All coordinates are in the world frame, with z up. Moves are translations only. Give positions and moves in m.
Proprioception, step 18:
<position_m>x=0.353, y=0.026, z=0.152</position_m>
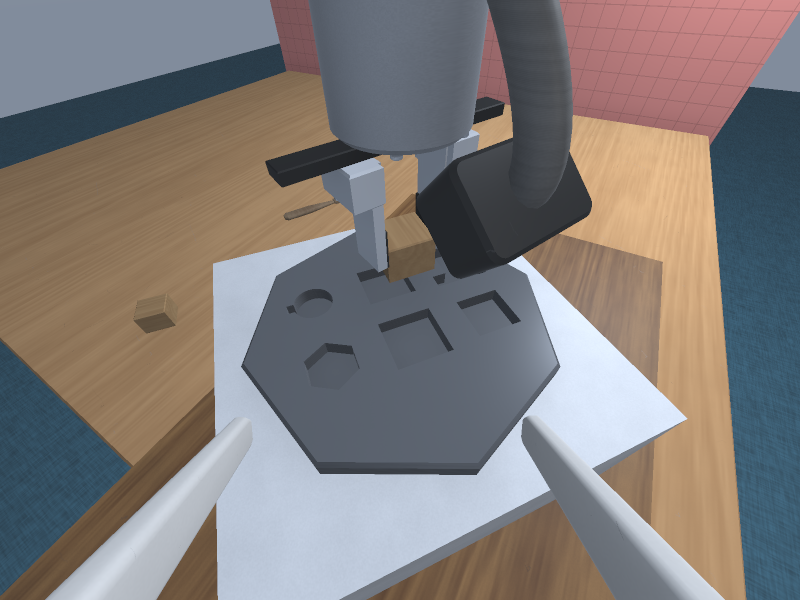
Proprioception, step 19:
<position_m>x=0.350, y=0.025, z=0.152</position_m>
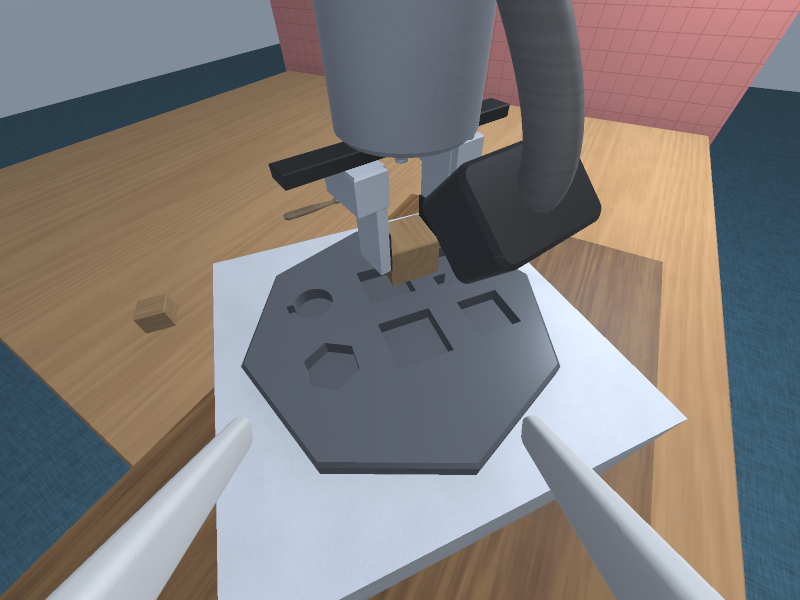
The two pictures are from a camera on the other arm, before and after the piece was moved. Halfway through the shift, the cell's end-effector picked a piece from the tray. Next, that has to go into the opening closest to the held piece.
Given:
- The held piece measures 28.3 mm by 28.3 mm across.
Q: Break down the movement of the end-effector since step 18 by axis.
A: x=-0.003, y=-0.001, z=0.000
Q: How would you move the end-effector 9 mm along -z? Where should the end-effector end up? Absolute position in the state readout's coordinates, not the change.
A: x=0.350, y=0.025, z=0.143
